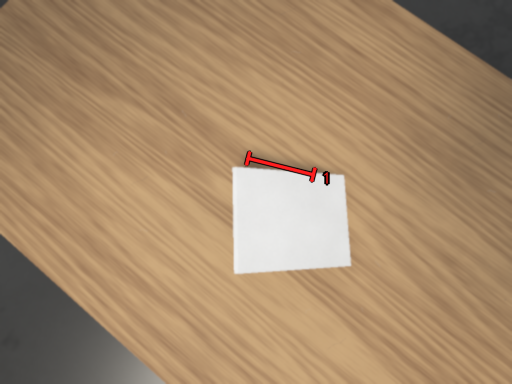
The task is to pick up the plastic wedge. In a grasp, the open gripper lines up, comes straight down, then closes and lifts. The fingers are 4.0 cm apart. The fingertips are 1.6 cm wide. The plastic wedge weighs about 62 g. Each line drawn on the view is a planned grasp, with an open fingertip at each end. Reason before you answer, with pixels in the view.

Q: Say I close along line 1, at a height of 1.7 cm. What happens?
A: Open fingertips: (248, 158) and (313, 174)
Way in: clear.
The fingers overlap it by 1.0 cm from their tips.
They meet a corner or a slope.
That's too steep for friction to hold.
Answer: It slips out of the fingers as they lift.
